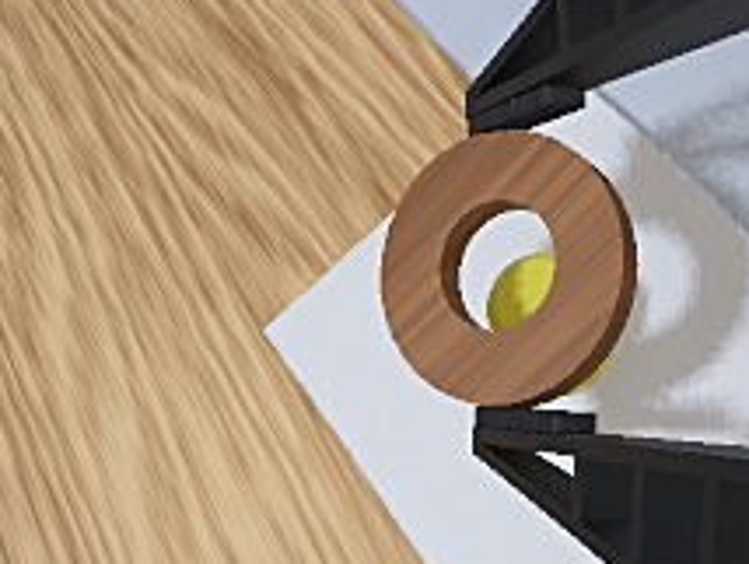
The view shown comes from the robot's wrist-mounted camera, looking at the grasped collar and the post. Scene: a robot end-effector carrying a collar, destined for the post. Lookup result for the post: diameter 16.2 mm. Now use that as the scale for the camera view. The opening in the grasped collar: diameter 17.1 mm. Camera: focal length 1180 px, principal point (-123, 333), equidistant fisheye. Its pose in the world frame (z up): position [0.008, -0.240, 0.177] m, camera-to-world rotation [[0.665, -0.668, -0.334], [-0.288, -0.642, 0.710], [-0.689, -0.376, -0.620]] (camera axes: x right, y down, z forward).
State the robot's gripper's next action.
Swing the collar's back end 12° to the right and 9° toward the top of the picture, pivoting on its bottom. Shift the collar 3.5 mm toward the top of the picture. Then push it straight on.
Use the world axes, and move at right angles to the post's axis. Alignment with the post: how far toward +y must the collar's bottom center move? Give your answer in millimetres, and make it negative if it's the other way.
3.4
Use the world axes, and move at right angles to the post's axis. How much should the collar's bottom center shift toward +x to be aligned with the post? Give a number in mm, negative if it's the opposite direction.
1.1
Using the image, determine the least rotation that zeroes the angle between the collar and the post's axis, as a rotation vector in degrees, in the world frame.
[-4, 15, 0]
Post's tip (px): (533, 297)
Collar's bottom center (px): (514, 273)
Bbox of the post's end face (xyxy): [495, 259, 572, 336]
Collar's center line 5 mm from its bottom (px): (499, 266)
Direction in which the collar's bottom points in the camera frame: [0.81, 0.15, 0.56]
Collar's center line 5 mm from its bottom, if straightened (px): (504, 257)
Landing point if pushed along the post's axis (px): (542, 317)
